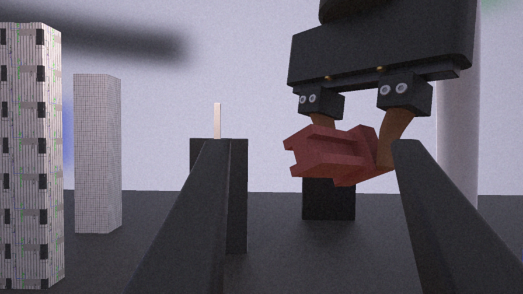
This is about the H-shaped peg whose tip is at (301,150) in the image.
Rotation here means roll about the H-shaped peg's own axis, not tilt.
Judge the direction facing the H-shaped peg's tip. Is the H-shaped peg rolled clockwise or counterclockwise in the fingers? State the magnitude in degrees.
26 deg counterclockwise
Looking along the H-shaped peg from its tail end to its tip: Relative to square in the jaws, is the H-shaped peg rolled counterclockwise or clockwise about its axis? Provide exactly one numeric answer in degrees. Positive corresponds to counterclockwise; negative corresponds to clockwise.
-26
